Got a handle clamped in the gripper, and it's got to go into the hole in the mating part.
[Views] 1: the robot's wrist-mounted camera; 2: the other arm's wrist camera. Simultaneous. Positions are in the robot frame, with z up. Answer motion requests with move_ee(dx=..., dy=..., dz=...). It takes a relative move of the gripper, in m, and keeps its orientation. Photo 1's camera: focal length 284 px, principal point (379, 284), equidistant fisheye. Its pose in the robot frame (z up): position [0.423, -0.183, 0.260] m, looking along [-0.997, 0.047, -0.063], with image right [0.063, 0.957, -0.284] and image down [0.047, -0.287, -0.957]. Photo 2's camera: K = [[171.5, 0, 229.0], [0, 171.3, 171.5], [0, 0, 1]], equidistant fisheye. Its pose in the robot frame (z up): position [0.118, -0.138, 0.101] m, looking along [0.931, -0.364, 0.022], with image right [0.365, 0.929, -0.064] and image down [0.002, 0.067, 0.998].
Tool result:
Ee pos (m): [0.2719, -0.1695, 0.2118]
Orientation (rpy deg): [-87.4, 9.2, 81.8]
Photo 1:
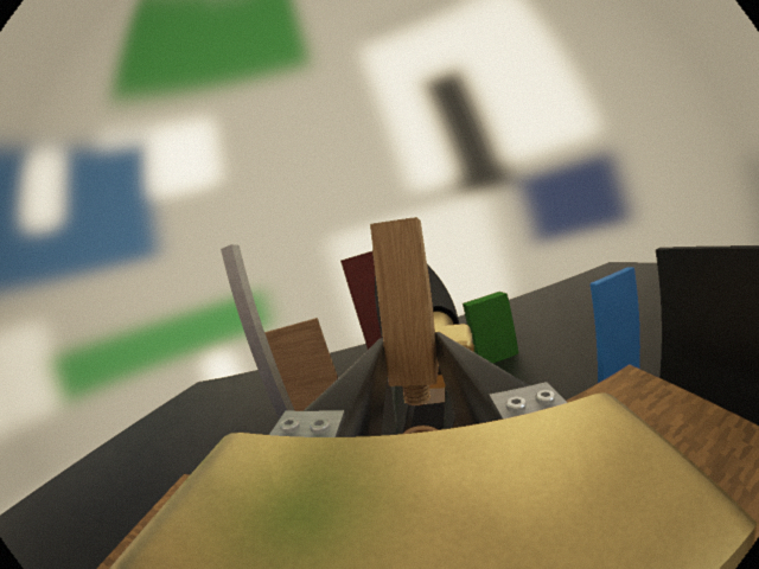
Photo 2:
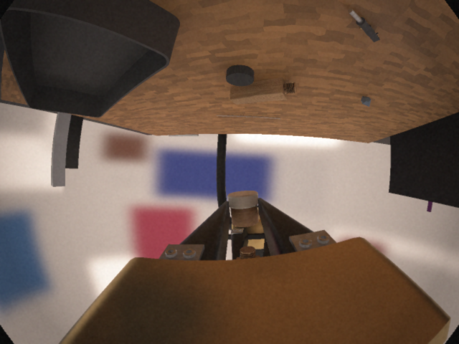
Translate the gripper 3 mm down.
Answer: move_ee(dx=0.0000, dy=0.0000, dz=-0.0030)
